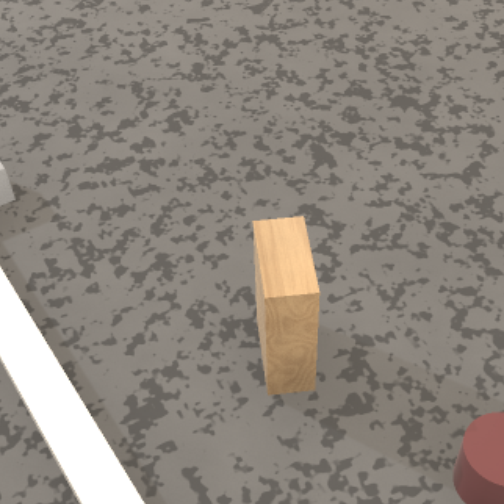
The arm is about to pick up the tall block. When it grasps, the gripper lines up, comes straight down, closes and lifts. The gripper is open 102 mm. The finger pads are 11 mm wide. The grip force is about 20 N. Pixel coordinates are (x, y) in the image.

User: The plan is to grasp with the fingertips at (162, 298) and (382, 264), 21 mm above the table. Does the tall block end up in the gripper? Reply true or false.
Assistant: true
